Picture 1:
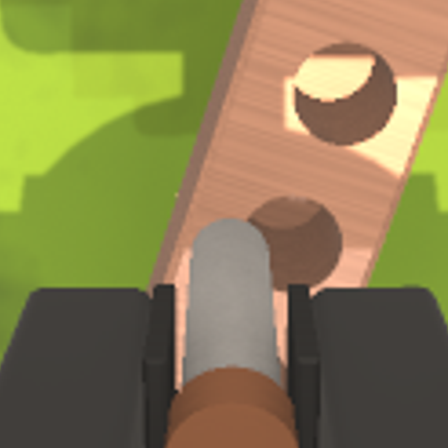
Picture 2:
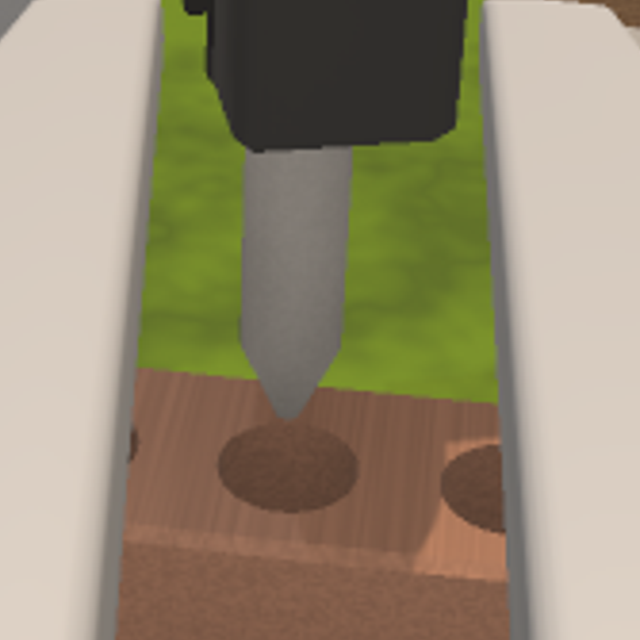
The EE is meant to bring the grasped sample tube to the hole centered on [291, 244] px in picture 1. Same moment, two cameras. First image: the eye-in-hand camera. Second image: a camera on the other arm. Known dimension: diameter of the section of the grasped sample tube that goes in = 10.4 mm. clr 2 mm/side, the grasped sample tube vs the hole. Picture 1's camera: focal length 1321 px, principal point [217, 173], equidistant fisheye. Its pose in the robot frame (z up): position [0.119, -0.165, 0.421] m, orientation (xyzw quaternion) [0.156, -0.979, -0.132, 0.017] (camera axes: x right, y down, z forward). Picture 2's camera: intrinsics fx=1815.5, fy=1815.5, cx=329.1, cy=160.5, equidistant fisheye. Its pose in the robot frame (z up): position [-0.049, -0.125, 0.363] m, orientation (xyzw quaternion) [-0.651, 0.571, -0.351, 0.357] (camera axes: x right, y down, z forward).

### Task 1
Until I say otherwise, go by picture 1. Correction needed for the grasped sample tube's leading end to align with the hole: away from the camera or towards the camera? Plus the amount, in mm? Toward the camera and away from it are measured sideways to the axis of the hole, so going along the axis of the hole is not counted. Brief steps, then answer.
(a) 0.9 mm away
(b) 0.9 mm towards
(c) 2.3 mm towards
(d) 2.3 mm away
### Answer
Picture 1: tip at [229, 233], hole at [291, 244]
Picture 2: tip at [287, 411], hole at [288, 466]
Let g be the gap along the axis, d the offset away from picture 1's camera, and s the offset to the right in picture 1
s ≈ -8.5 mm
In picture 1 it looks -2.7 mm out along the axis: 0.32 g + 0.95 d + 0.07 s = -2.7
In picture 2 it looks 5.7 mm out along the axis: 0.77 g - 0.19 d - 0.61 s = 5.7
Solving: g = 0.1 mm, d = -2.3 mm
Answer: d
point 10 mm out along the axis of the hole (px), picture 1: [294, 268]
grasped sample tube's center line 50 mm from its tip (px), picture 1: [231, 383]
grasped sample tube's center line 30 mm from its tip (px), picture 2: [298, 165]
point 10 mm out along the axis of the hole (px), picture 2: [291, 387]
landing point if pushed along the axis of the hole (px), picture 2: [287, 413]
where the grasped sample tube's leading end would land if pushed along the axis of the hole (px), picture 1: [229, 233]
